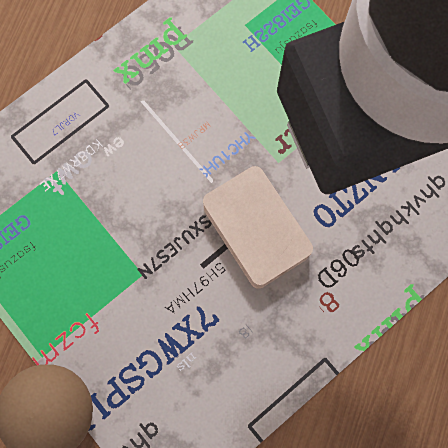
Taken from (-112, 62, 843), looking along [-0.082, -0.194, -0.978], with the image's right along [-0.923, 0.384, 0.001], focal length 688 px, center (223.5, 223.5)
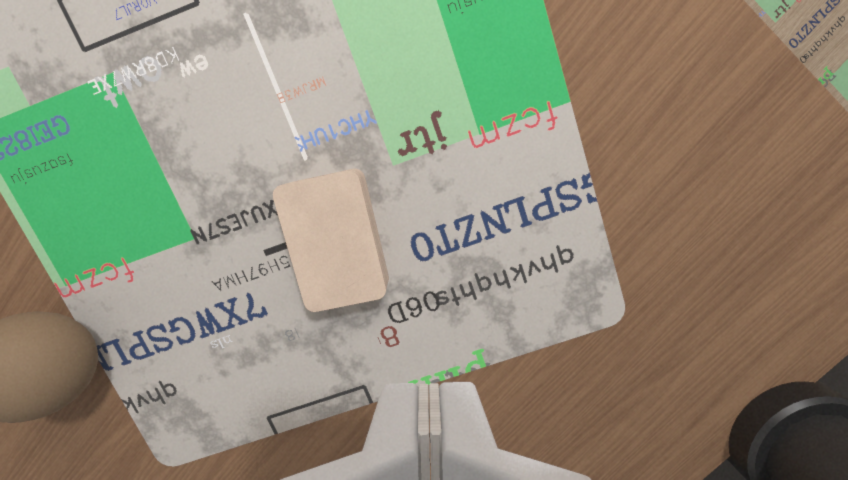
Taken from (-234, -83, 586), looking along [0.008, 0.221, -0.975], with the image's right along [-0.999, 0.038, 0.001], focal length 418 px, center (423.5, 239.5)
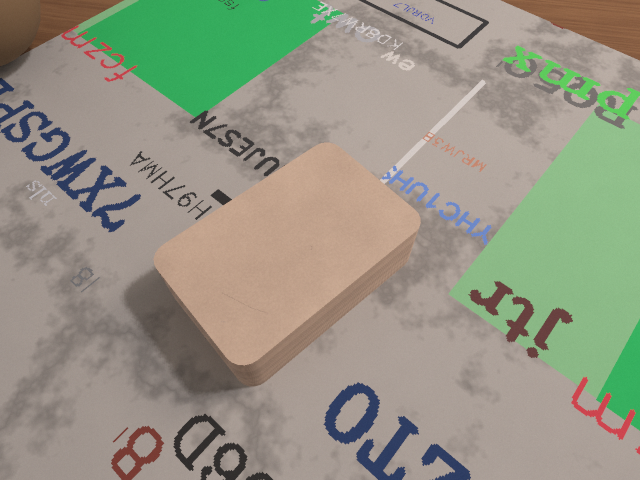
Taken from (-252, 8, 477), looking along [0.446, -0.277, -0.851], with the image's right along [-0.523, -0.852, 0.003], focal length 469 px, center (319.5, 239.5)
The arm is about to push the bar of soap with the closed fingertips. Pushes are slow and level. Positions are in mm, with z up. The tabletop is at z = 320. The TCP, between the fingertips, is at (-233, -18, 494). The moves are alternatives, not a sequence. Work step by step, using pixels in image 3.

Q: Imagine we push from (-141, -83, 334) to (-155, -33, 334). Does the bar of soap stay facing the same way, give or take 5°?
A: Center of mass: (292, 255)
Path: (364, 129) to (276, 202)
Looking along the push, its line passes 19 mm right of the center of mass.
Pushing on the right turns it counterclockwise.
Answer: No

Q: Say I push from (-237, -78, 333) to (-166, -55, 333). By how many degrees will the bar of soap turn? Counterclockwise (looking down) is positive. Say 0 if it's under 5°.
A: Center of mass: (292, 255)
Path: (520, 320) to (343, 200)
Looking along the push, its line passes 30 mm right of the center of mass.
Pushing on the right turns it counterclockwise.
Answer: 40
